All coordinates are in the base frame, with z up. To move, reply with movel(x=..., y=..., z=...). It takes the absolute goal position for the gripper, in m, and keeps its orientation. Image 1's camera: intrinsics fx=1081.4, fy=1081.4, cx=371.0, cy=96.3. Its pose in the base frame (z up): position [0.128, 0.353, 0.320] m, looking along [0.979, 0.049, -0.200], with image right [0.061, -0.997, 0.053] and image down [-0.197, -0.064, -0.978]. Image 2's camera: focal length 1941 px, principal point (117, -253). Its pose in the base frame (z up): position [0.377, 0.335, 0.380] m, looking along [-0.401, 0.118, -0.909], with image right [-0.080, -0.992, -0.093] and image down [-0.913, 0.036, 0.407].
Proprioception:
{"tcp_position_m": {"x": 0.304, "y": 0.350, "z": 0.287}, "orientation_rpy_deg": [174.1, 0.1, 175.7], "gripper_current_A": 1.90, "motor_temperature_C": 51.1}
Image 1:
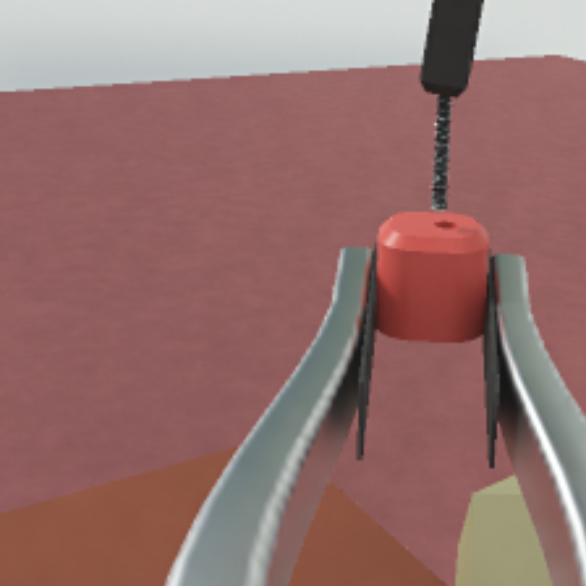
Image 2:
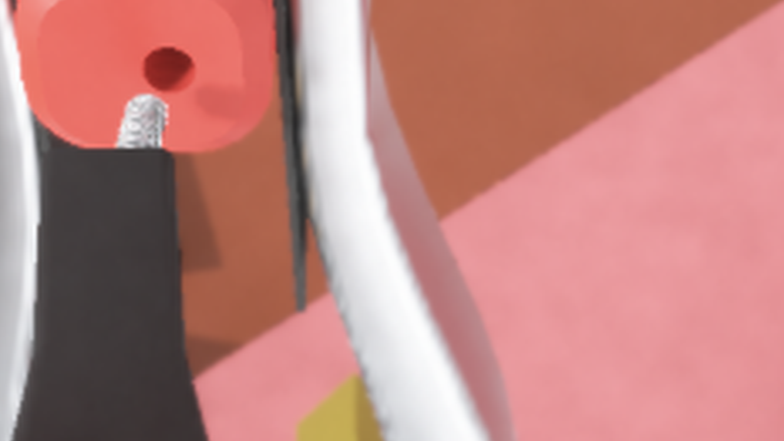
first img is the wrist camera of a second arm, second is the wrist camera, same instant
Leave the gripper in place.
movel(x=0.304, y=0.350, z=0.287)
